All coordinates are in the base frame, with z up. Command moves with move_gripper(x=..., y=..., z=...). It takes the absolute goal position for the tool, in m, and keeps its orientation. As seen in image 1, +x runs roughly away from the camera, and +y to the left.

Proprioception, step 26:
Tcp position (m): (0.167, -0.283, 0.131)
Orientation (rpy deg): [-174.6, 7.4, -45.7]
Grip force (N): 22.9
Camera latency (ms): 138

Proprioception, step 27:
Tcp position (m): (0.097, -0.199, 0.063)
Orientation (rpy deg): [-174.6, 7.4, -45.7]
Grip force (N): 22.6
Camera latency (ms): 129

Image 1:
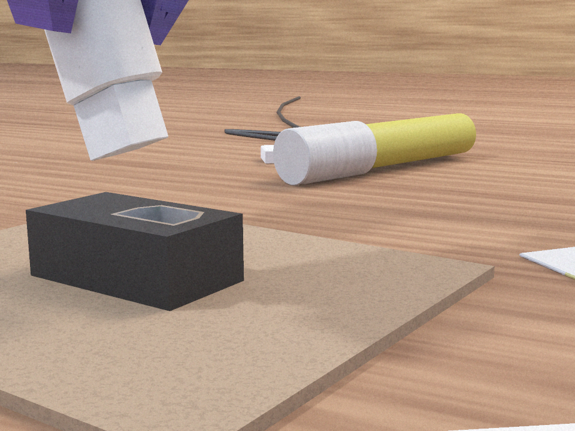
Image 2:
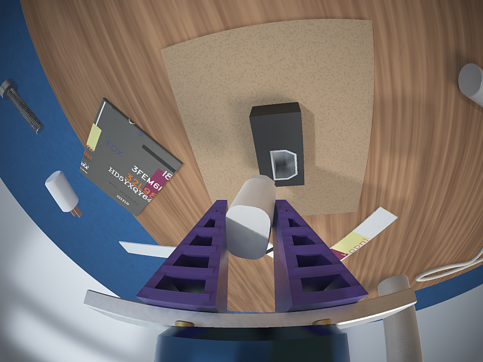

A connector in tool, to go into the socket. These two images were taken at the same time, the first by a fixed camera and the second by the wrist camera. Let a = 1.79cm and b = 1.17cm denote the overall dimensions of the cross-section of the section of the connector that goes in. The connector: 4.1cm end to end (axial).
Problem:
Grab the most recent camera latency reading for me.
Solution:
129 ms
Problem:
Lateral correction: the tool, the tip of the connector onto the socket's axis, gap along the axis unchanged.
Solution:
move_gripper(x=0.109, y=-0.203, z=0.063)
